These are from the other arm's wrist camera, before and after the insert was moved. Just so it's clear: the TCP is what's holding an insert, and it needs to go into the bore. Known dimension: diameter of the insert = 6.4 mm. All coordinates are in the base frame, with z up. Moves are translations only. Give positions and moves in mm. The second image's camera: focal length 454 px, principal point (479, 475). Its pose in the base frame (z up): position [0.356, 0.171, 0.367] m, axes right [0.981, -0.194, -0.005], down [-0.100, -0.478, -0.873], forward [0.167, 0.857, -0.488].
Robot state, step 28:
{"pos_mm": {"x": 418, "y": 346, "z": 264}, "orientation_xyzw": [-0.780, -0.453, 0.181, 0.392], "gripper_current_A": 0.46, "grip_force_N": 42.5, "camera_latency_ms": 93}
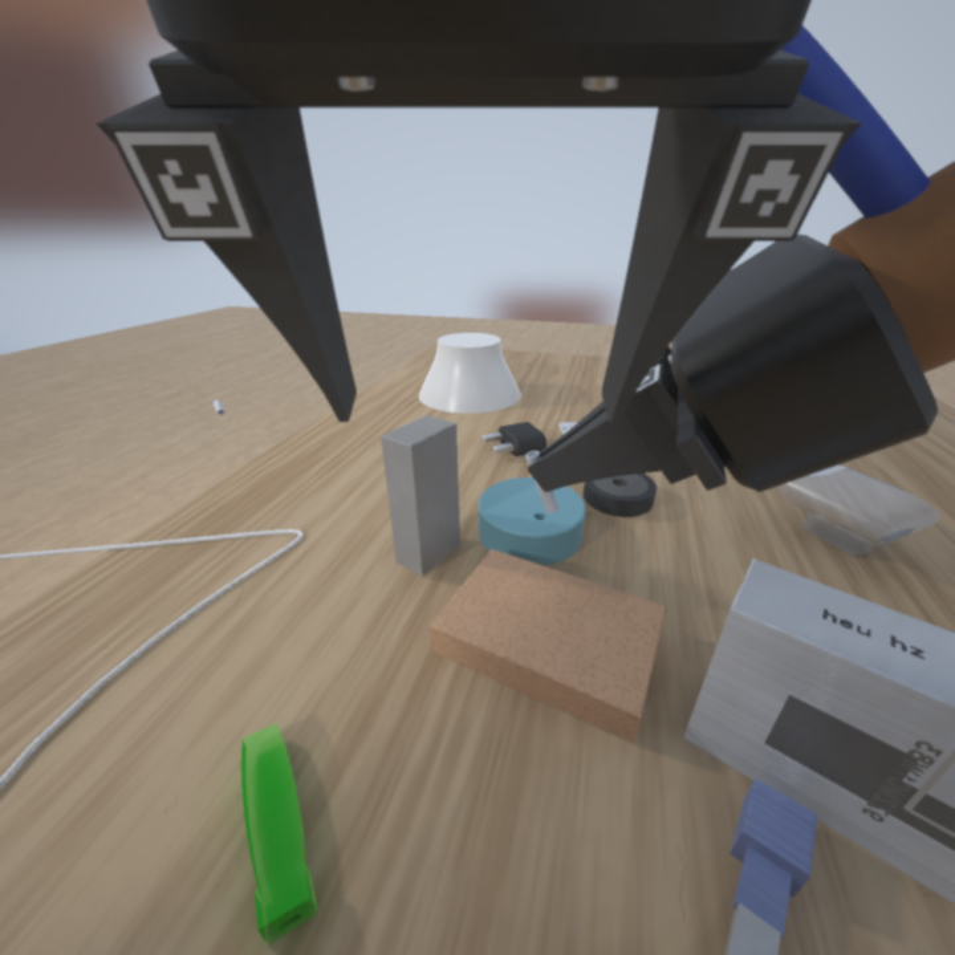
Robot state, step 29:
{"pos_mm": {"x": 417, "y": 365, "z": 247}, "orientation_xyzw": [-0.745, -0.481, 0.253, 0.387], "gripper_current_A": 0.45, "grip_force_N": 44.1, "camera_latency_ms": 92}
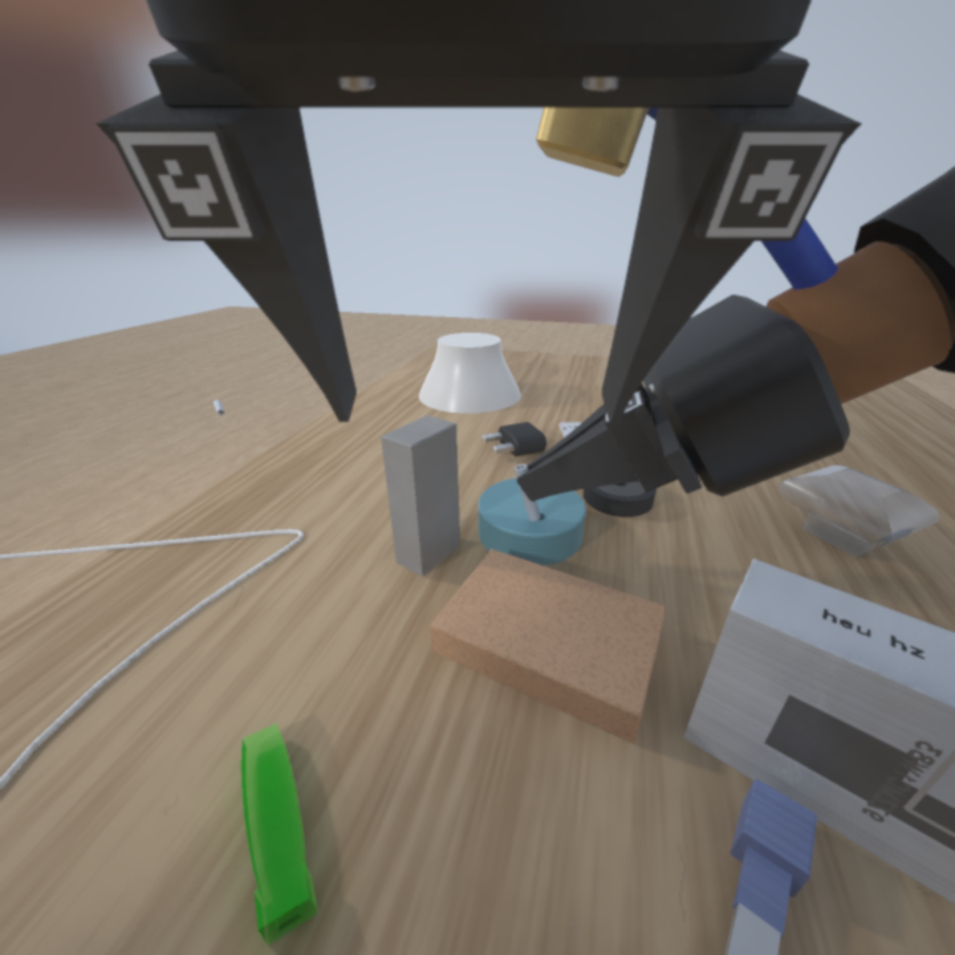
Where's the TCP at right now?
{"x": 417, "y": 365, "z": 247}

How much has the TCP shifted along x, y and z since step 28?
{"x": -1, "y": 19, "z": -17}

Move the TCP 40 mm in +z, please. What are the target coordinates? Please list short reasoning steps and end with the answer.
Now at {"x": 417, "y": 365, "z": 247}
Move by {"x": 0, "y": 0, "z": 40}
x: 417 + 0 = 417
y: 365 + 0 = 365
z: 247 + 40 = 287
So: {"x": 417, "y": 365, "z": 287}
